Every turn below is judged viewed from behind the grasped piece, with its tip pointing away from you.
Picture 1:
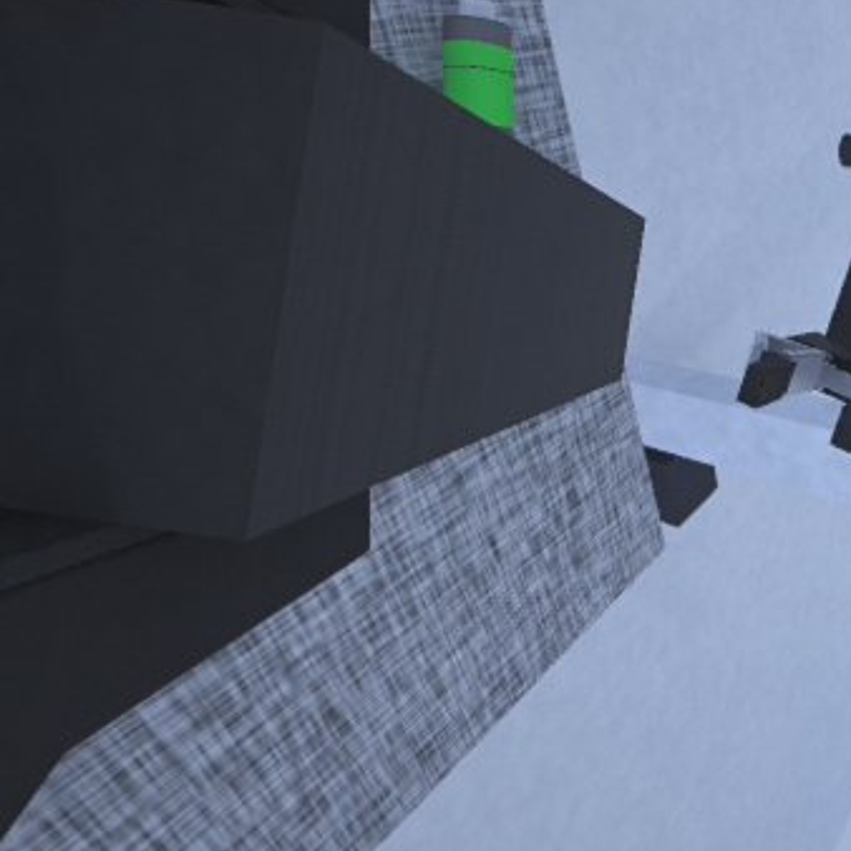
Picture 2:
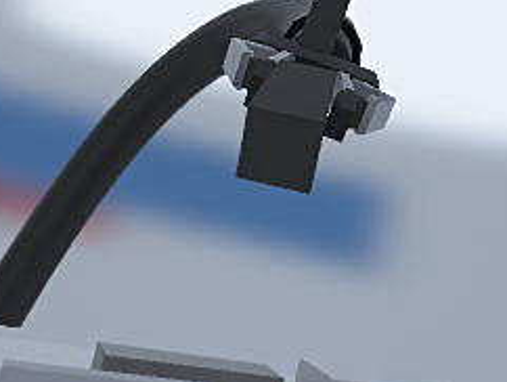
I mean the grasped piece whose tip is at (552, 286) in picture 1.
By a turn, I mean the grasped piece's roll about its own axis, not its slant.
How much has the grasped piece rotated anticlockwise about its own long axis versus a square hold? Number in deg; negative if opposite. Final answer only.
-9
